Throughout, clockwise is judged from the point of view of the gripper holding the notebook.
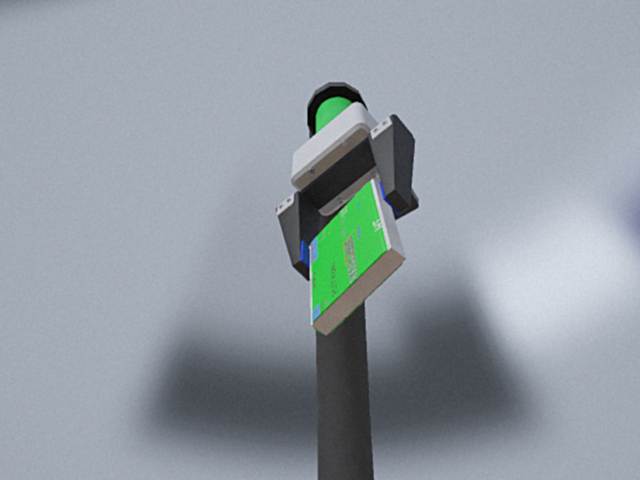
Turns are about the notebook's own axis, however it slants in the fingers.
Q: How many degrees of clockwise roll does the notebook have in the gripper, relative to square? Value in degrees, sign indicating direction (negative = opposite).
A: +9

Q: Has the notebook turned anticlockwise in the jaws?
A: no
